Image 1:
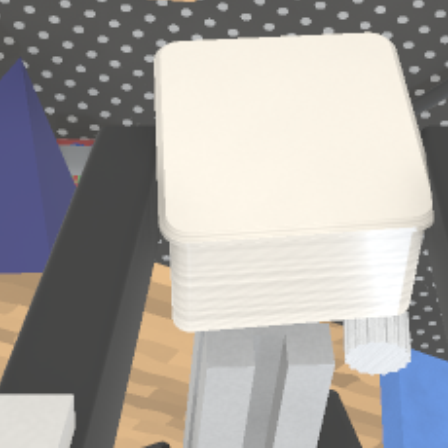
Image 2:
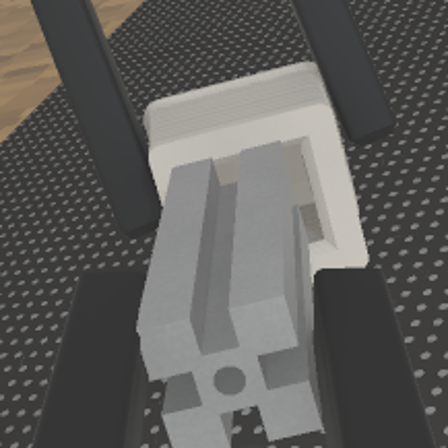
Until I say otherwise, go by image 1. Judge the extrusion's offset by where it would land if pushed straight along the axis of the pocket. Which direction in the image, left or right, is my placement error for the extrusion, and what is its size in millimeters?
Left, 2 mm

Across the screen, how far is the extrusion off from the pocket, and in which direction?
2 mm to the left

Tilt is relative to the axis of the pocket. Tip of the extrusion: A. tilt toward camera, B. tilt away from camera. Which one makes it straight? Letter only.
A

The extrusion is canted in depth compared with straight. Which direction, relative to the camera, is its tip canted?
Away from the camera

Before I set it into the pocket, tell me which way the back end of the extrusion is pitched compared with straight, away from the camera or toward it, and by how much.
Toward the camera by 3°

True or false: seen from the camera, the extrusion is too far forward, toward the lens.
True

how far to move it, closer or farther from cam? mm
farther, 8 mm

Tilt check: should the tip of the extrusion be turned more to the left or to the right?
left

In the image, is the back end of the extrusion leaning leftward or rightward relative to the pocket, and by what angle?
Leftward, 4°
